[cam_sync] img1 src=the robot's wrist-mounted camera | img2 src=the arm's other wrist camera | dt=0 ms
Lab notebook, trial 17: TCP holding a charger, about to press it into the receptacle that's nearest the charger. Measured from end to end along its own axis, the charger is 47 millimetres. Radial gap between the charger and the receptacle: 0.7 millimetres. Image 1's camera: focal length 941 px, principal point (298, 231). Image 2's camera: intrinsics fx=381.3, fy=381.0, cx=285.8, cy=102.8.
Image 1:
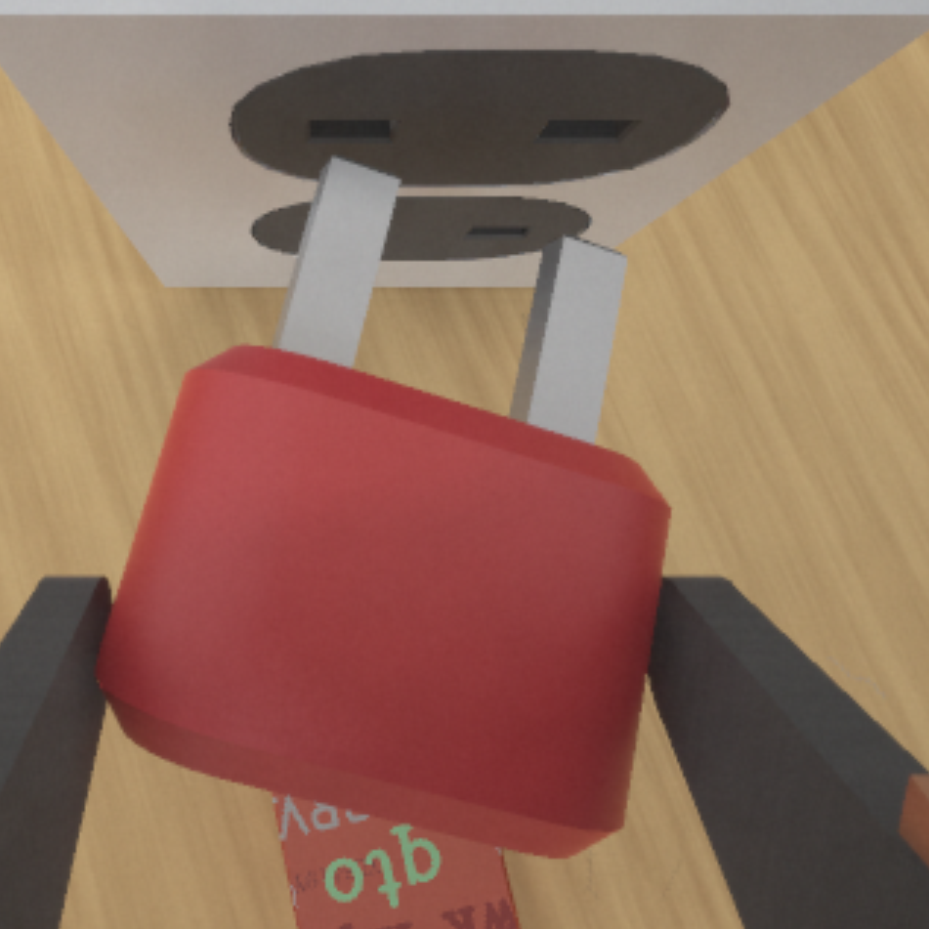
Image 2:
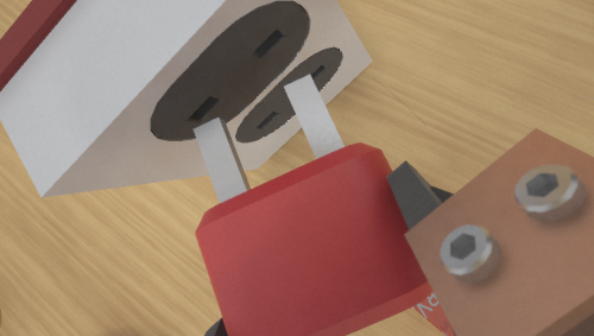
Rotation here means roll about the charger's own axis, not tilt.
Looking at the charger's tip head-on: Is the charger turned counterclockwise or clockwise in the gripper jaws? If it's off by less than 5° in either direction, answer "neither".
counterclockwise
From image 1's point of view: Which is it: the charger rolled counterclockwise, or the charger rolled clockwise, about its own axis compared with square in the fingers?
clockwise
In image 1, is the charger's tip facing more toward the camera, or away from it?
away
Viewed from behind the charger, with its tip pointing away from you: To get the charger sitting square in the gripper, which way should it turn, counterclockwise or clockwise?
counterclockwise
